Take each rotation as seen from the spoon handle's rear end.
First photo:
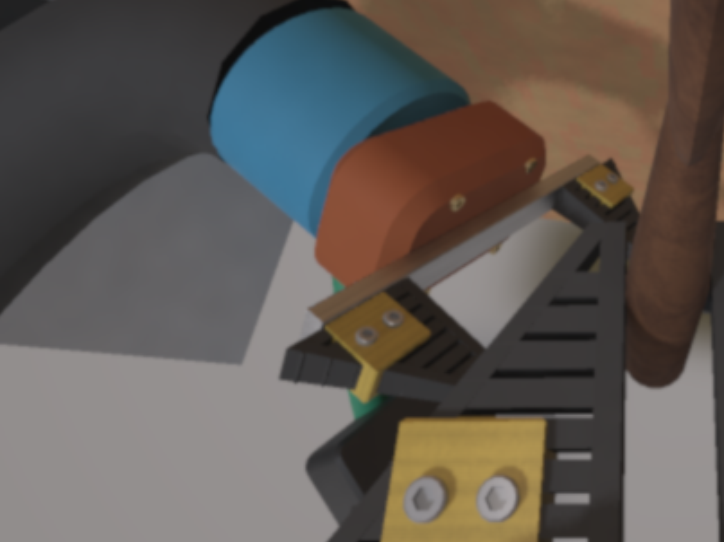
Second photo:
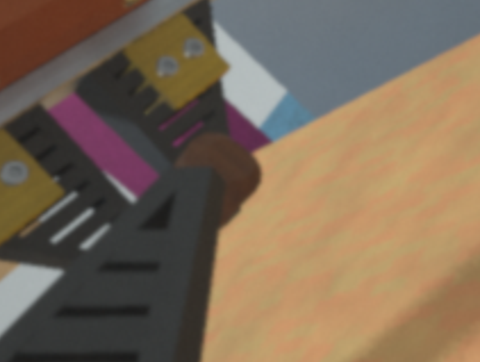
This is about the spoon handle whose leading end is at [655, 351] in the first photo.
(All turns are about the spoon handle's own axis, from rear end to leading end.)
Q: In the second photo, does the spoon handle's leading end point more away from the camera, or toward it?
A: toward
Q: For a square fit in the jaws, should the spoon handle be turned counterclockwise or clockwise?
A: counterclockwise
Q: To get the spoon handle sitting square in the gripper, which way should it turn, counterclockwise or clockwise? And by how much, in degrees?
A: 9.1° counterclockwise
